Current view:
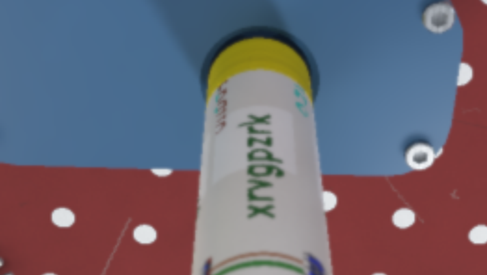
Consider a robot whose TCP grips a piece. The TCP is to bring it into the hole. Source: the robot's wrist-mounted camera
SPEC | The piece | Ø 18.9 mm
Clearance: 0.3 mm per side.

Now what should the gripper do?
It's lined up and straight, so guide it straight in.
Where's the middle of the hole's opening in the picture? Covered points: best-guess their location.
[259, 81]
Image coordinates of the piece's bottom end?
[259, 82]
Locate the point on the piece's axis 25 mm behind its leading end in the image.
[260, 148]
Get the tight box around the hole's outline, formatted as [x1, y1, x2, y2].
[207, 33, 311, 127]
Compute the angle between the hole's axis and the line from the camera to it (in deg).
26
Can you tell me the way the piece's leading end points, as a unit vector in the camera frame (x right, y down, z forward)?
[-0.03, -0.50, 0.86]
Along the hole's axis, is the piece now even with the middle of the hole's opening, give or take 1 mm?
Yes
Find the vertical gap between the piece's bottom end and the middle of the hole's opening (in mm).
0.2
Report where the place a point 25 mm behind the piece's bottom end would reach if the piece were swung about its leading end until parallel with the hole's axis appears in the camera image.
[260, 148]
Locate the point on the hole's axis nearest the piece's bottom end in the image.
[259, 81]
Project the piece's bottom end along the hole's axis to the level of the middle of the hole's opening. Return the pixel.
[259, 82]
